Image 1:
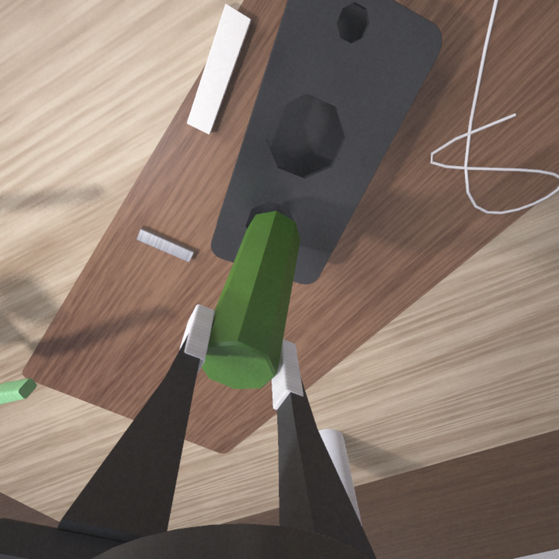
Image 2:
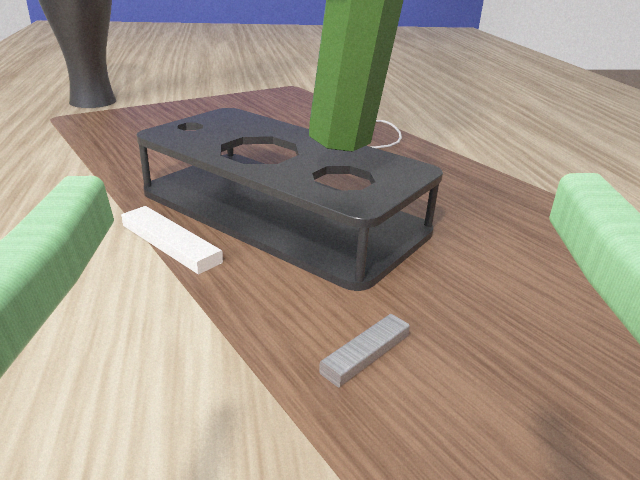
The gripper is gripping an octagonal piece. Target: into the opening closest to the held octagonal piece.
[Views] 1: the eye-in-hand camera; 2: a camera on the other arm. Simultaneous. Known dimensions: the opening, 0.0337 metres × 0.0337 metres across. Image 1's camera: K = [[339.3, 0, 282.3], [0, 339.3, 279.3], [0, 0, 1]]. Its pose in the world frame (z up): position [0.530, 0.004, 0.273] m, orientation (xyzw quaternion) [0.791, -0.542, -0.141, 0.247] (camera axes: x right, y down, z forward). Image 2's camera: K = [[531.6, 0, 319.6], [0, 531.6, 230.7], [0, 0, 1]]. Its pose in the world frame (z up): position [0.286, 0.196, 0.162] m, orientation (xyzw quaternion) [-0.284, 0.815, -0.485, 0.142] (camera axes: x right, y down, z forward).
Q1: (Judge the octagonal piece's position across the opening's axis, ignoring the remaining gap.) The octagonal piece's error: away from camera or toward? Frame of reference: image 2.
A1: Away from the camera.
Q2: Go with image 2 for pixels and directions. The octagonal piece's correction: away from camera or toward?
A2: Toward the camera.
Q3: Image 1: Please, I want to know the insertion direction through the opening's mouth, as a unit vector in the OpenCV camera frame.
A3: [-0.04, -0.54, 0.84]
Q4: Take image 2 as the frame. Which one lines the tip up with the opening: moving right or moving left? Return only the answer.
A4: Right
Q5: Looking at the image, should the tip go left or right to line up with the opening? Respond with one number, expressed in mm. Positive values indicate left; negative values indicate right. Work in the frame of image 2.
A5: -4
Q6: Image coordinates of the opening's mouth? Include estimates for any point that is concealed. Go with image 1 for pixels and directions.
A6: (270, 225)
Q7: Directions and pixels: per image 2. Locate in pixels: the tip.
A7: (339, 134)
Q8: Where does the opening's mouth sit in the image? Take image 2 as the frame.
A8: (343, 177)
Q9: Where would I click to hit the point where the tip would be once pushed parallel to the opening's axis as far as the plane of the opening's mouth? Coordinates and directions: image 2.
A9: (336, 175)
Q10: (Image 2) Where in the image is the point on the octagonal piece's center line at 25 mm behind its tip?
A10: (347, 92)
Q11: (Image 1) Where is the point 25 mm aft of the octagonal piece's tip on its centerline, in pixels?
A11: (267, 256)
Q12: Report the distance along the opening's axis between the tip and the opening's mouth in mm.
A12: 24 mm
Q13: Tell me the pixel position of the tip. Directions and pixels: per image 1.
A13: (273, 233)
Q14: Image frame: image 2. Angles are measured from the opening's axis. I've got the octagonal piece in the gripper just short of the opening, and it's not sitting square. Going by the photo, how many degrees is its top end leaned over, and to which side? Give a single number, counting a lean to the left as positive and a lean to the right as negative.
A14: -6°
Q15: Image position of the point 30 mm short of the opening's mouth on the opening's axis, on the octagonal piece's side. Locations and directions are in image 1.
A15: (271, 243)
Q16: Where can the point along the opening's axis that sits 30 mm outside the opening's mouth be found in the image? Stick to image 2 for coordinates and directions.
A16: (347, 125)
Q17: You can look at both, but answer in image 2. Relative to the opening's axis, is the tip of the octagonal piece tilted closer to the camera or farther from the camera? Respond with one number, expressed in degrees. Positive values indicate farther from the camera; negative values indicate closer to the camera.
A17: 12
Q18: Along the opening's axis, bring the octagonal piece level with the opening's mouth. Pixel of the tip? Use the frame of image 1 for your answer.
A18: (273, 219)
